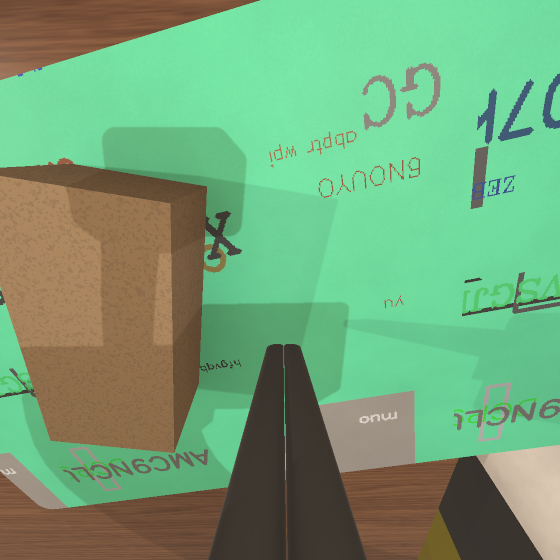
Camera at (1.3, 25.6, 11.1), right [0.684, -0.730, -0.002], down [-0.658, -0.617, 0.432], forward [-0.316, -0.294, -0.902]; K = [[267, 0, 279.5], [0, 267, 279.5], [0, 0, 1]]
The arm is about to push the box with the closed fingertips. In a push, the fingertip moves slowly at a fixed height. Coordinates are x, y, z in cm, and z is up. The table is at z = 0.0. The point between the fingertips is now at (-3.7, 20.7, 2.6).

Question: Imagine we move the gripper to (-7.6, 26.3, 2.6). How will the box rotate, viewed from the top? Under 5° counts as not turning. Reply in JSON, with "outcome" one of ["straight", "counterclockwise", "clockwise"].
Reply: {"outcome": "straight"}
